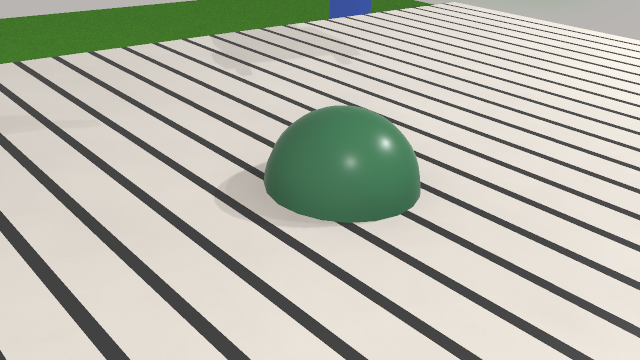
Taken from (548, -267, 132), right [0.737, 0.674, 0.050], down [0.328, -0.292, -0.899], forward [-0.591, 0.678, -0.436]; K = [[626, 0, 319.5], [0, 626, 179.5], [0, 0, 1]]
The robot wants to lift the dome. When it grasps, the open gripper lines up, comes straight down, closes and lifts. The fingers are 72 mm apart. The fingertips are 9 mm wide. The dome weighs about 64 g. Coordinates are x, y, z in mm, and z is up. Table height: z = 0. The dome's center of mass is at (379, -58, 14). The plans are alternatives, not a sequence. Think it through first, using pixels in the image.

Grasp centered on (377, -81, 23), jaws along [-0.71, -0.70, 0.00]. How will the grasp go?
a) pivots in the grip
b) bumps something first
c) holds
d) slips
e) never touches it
Open fingertips: (224, 149) and (388, 154)
Their height above the table: 23 mm
Way in: a finger hits the dome at (391, 138).
Answer: b

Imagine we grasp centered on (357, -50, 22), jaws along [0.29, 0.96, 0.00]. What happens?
Open fingertips: (253, 134) and (380, 114)
Their height above the table: 22 mm
Way in: clear.
The fingers overlap it by 10 mm from their tips.
They meet a corner or a slope.
That's too steep for friction to hold.
Answer: It slips out of the fingers as they lift.
